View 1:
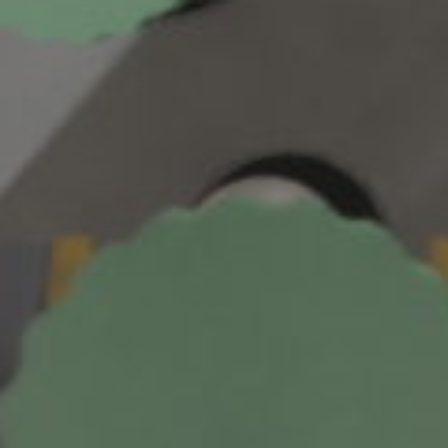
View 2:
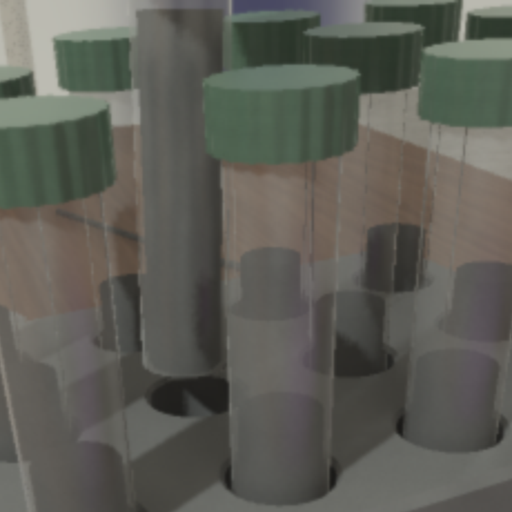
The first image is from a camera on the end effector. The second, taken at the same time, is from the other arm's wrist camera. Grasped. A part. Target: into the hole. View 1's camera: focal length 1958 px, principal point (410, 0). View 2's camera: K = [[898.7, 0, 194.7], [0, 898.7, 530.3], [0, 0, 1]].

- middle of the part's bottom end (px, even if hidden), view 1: (264, 264)
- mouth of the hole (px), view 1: (288, 252)
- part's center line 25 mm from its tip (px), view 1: (263, 284)
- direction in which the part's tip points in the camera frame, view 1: [-0.07, 0.06, 1.00]
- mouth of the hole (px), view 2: (197, 392)
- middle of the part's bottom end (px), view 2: (185, 366)
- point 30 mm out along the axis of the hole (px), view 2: (189, 256)
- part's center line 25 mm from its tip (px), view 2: (183, 247)
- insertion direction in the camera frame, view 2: [0.05, 0.82, 0.57]
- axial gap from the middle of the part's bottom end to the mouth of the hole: 0.0065 m
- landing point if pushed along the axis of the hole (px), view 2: (187, 394)
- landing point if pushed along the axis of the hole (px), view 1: (267, 255)
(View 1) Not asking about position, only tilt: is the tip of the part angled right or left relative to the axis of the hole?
left
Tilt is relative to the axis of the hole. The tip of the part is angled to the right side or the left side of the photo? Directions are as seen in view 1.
It is angled to the left side.
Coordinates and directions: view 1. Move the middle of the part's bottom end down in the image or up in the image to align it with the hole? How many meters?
0.0004 m up
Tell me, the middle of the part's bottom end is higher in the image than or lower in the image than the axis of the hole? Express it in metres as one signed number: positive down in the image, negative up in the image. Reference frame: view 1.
0.0004
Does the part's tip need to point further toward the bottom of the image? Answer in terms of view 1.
No
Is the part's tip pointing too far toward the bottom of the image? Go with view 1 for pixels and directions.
Yes
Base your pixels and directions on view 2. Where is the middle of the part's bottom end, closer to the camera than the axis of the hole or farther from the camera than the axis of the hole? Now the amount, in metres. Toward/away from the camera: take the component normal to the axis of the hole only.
0.0004 m closer
